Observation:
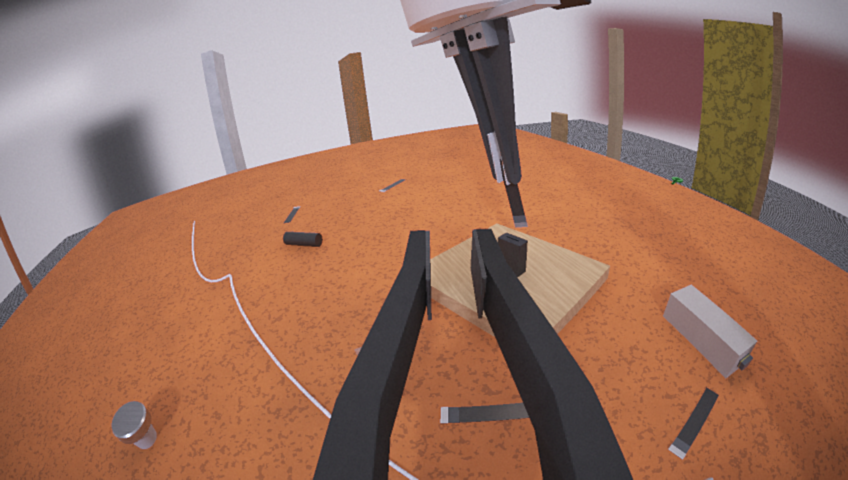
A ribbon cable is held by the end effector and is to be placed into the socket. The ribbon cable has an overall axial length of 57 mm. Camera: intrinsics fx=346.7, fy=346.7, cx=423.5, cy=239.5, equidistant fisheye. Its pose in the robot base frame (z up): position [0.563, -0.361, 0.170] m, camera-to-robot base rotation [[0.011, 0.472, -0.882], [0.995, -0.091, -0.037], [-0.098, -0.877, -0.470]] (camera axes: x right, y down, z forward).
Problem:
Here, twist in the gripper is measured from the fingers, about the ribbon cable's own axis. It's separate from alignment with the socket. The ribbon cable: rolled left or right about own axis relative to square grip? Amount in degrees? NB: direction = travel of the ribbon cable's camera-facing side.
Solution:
Can't tell exactly from this view: probably between 10° right and 45° right. A closer look or another angle would help.

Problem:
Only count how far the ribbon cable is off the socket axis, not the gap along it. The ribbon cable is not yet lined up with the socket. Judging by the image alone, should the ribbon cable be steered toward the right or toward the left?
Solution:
Toward the left

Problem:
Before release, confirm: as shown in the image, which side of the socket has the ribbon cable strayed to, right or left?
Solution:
Right

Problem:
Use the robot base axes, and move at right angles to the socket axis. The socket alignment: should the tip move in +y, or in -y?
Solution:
-y

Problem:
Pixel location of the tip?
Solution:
x=521, y=227

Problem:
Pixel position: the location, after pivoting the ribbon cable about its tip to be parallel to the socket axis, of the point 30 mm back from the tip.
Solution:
x=522, y=191

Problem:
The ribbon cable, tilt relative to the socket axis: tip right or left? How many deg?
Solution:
right, 14°

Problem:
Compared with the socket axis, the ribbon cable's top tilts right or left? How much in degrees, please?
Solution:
left, 14°

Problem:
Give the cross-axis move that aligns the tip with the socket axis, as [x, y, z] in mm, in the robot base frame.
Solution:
[8.5, -9.2, 0.0]

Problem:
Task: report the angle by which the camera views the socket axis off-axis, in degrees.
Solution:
62°

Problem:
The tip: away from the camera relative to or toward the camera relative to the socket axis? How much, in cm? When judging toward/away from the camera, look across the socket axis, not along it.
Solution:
away, 1.06 cm

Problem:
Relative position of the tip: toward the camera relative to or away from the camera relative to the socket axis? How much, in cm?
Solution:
away, 1.06 cm

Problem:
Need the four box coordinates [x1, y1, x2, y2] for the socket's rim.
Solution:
[505, 235, 519, 241]

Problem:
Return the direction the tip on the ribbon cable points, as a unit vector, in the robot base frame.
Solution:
[0.09, 0.23, -0.97]

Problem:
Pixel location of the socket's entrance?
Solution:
x=512, y=238

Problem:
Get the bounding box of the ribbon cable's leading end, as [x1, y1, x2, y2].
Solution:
[515, 226, 527, 227]

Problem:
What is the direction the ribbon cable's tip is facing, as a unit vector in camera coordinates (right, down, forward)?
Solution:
[0.32, 0.87, 0.37]

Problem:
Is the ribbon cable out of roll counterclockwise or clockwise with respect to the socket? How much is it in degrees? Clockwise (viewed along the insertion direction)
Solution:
Hard to tell from this view: probably between 9° counterclockwise and 44° counterclockwise. A closer look or another angle would help.

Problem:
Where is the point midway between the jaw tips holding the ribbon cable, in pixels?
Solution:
x=507, y=181

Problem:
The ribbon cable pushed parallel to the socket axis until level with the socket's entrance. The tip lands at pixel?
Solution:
x=521, y=232

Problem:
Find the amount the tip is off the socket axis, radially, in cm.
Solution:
1.25 cm
